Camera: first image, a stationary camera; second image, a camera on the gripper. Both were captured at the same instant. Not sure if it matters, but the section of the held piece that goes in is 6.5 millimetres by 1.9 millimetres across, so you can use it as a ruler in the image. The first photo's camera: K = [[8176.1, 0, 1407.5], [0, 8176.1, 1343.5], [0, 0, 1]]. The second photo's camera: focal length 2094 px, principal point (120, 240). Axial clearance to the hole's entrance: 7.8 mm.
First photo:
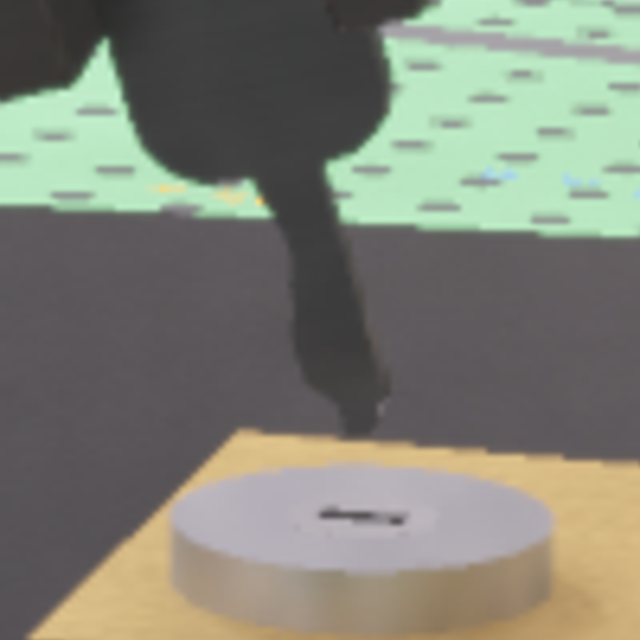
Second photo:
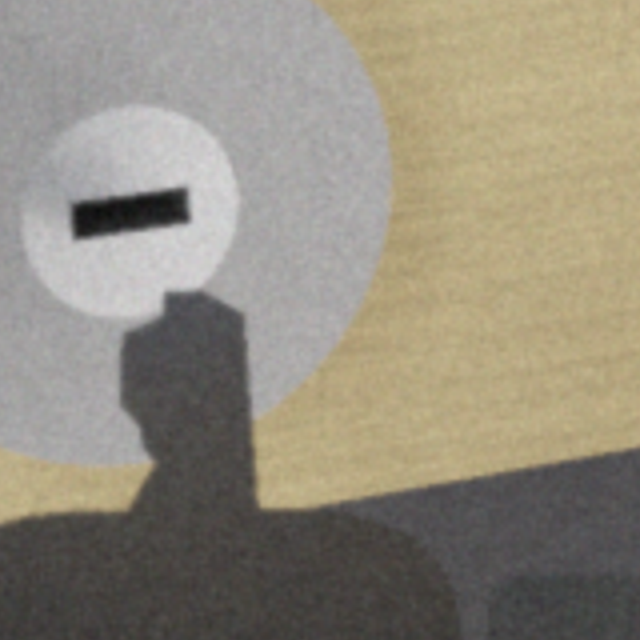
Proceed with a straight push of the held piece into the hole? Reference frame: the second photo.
No. Tilt the held piece's back end 16 degrees to the right and 5 degrees toward the top of the picture, pivoting on its tip. Shift the held piece 0.1 cm to the left and 0.3 cm toward the top of the picture. Then guide it straight in.
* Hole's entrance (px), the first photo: (363, 517)
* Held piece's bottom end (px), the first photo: (362, 433)
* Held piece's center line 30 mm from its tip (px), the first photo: (256, 80)
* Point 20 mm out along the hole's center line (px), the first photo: (363, 277)
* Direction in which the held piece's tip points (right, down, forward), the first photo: [0.23, 0.89, 0.39]
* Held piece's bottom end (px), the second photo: (181, 305)
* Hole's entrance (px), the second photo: (130, 213)
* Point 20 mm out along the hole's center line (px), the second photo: (237, 345)
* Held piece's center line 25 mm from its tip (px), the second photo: (185, 567)
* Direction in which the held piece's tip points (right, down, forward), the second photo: [0.02, -0.42, 0.91]
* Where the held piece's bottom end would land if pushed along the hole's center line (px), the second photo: (143, 256)
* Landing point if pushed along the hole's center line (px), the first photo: (361, 526)
